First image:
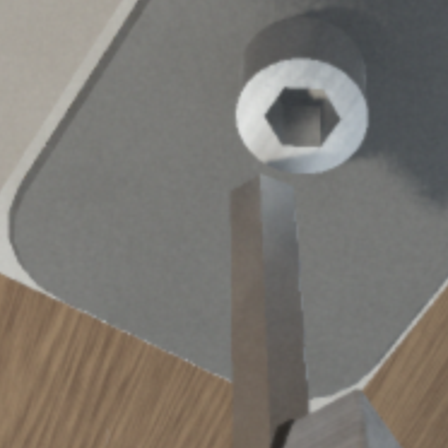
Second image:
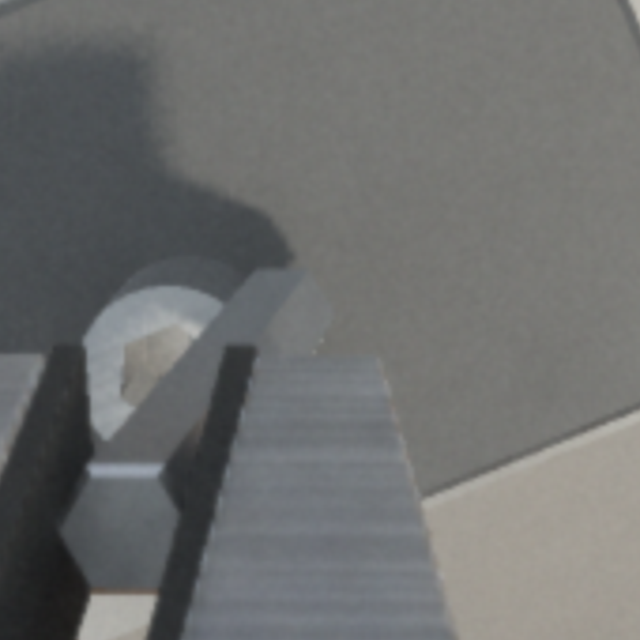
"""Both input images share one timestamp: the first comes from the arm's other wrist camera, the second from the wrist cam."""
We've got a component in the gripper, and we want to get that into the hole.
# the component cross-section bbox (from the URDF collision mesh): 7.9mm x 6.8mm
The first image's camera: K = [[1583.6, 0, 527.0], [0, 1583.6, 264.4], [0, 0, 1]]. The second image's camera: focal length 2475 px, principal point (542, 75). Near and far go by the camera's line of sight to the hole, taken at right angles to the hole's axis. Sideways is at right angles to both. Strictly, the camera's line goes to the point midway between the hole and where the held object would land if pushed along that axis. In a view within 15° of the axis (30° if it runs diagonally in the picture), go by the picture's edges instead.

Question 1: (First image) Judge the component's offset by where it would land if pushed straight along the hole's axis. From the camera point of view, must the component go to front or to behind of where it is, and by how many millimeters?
To front, 9.7 mm
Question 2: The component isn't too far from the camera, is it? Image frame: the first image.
Yes, it is.
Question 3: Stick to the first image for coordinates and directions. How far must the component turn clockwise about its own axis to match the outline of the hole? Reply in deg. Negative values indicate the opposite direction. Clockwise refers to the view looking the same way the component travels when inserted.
-23.4
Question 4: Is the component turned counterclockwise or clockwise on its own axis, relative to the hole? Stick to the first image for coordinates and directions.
Clockwise
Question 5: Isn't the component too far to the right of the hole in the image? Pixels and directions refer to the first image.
No
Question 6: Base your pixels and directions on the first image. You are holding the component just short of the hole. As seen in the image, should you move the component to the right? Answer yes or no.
Yes
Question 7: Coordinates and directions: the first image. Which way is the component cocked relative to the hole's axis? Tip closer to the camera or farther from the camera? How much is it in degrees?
1.3 degrees closer
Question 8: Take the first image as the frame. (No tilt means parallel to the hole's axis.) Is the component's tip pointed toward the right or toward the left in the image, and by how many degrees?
Toward the left, 2.8°
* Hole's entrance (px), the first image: (302, 117)
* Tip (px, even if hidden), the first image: (263, 201)
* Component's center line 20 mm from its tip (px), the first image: (267, 310)
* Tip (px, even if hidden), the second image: (284, 312)
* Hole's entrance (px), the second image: (169, 377)
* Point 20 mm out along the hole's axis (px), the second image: (122, 455)
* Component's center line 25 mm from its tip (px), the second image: (229, 387)
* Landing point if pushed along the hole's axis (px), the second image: (286, 307)
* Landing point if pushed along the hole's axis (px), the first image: (263, 193)
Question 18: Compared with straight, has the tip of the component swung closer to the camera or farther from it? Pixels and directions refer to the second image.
farther
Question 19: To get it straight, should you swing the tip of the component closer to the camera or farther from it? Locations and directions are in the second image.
closer
